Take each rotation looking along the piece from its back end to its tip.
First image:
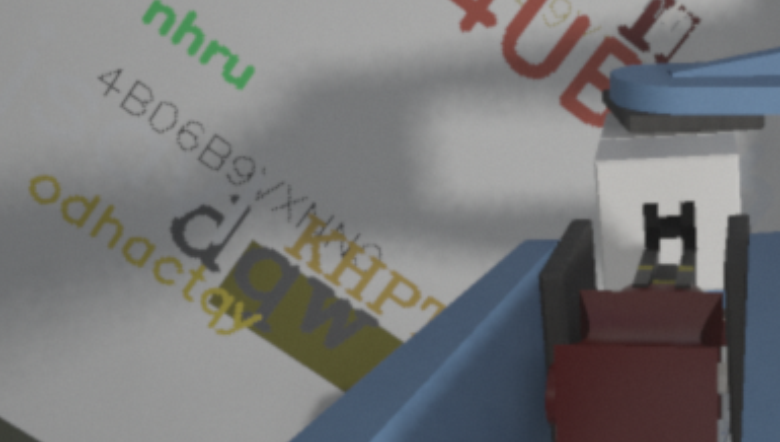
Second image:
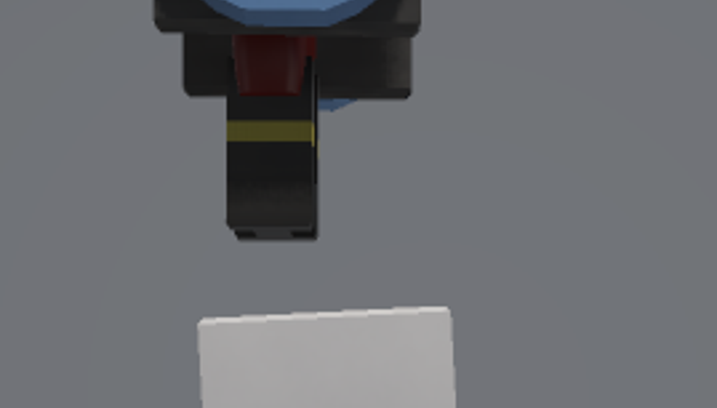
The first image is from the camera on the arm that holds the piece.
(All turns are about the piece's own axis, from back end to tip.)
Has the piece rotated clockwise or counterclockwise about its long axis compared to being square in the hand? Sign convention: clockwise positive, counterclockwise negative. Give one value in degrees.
3
